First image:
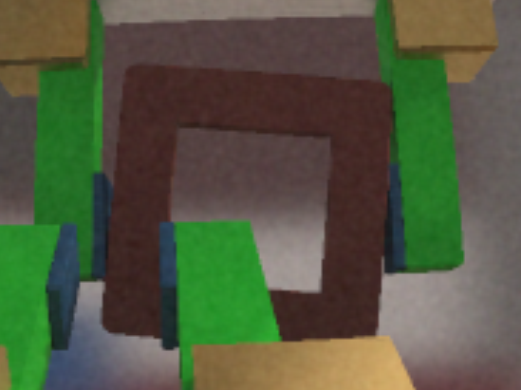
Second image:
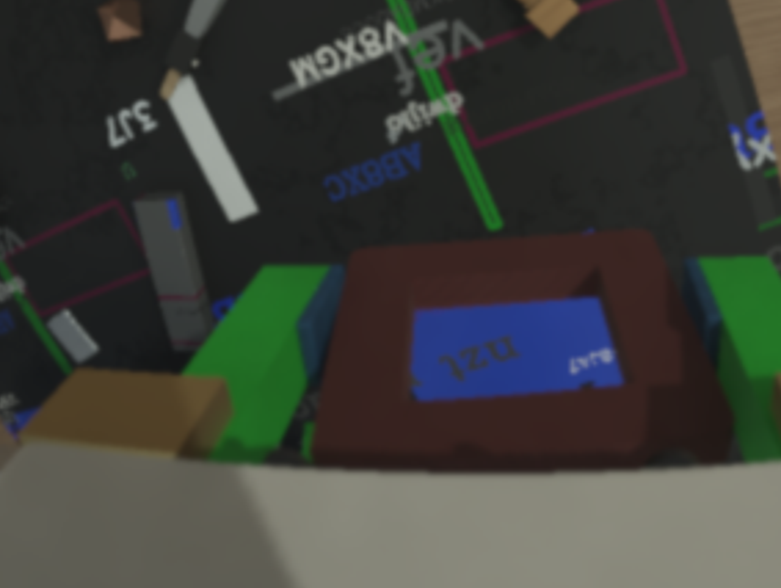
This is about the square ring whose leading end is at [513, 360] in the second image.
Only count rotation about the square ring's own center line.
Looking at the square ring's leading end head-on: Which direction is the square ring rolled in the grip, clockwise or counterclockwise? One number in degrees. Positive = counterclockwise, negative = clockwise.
-6
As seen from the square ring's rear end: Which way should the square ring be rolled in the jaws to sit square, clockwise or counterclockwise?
clockwise
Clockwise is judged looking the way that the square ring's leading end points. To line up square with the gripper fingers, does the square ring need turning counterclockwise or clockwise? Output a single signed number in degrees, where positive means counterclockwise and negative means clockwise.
-6
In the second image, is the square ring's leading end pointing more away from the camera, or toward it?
away
